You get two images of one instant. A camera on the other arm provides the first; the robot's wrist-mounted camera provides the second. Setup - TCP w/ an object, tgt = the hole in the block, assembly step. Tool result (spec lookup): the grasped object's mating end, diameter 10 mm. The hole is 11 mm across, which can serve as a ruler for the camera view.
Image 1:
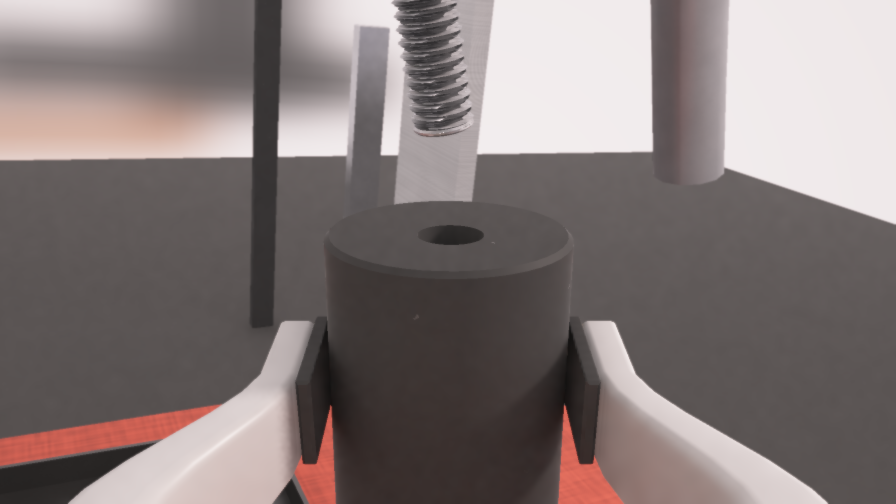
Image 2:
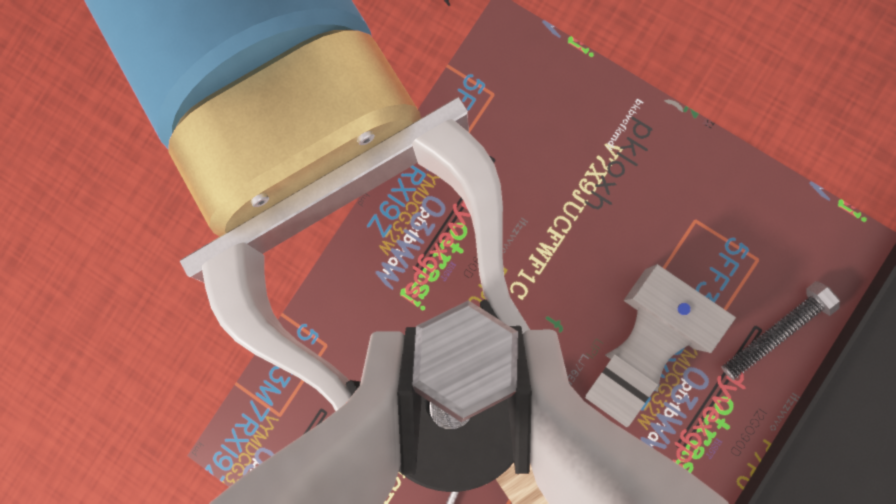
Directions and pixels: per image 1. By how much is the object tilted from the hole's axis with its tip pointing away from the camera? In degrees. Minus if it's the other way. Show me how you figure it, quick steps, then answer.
If it were straight, the object would be seen about 81° from end-on
It's seen about 73° from end-on
Its rear end leans 81 - 73 = 8° nearer to the camera, so its tip points further from the camera
Answer: 8
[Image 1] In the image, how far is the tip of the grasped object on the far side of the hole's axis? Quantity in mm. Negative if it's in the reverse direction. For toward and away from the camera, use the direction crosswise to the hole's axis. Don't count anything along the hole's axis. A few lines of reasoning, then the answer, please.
Tip at (443, 127), hole at (450, 234)
Gap along the axis ≈ 17.5 mm
Pushed straight in, it lands at (443, 233)
Its miss has a component of 1.2 px further from the camera
Scale that way ≈ 1.79 px/mm
Offset = 1.2 / 1.79 = 0.7 mm
Answer: 0.7
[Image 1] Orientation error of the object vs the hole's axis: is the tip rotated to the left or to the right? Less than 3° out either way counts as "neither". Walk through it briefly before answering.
Tip at (443, 127)
10 mm back along its center line: (434, 64)
If it were straight, that would be at (443, 62)
The difference has a component of 9.6 px to the left
At about 6.56 px/mm, that's 9.6 / 6.56 = 1.5 mm
Its rear end leans asin(1.5 / 10) = 9° that way, so its tip points to the right
Answer: Right
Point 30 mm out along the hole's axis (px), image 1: (452, 45)
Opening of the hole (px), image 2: (446, 402)
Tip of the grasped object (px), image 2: (450, 408)
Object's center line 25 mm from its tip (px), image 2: (455, 393)
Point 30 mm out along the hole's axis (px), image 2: (443, 413)
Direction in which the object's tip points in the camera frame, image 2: [-0.03, 0.31, 0.95]
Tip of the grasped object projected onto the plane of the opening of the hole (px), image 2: (451, 402)
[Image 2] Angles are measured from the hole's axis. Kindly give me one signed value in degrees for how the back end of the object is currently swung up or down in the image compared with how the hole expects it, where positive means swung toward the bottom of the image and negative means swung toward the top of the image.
-11°
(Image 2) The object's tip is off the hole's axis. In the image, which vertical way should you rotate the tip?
Up
